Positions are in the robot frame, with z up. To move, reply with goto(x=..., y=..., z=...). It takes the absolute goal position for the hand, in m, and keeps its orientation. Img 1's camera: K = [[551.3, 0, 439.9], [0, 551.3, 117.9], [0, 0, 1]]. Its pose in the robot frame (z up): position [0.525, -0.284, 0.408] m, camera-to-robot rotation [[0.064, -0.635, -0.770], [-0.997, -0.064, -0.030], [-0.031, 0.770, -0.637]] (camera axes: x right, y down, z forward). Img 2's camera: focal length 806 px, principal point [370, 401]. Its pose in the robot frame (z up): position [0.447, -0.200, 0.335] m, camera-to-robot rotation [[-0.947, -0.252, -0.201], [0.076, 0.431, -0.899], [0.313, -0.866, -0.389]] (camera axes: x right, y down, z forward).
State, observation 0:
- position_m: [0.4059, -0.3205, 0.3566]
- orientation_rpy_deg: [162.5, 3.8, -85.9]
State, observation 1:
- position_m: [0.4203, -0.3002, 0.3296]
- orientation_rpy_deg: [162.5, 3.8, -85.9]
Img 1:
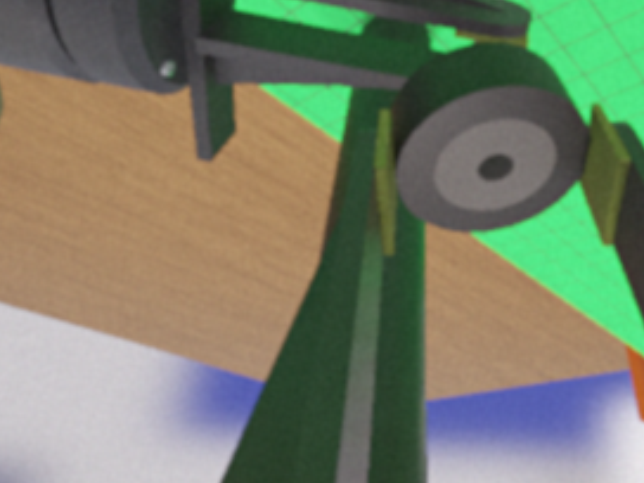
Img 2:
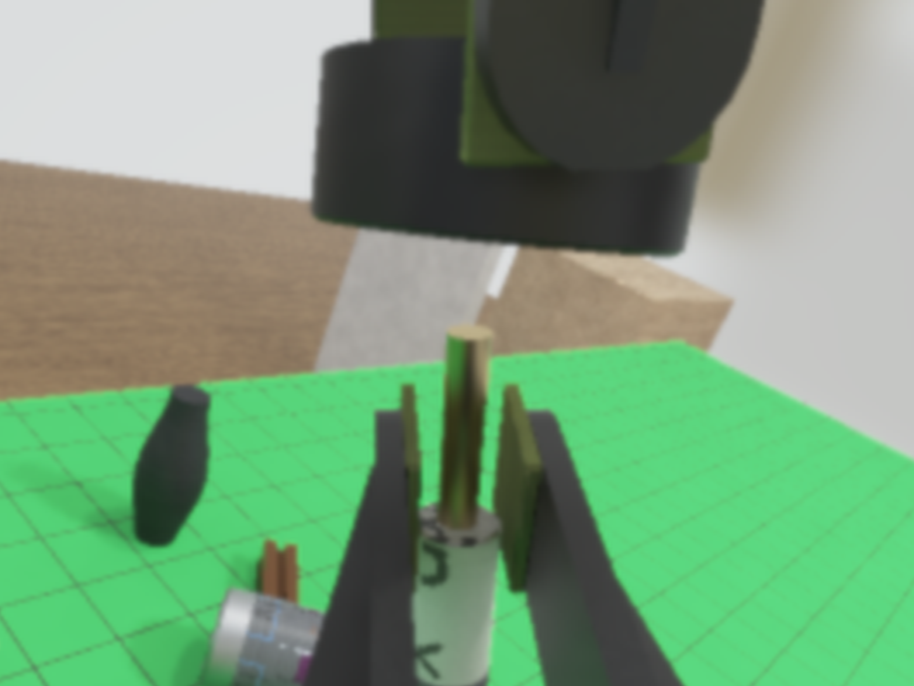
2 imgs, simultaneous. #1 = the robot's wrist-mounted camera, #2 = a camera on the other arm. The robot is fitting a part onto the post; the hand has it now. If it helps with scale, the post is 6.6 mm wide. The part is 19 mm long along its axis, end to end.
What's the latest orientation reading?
[162.5, 3.8, -85.9]

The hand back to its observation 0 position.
goto(x=0.4059, y=-0.3205, z=0.3566)
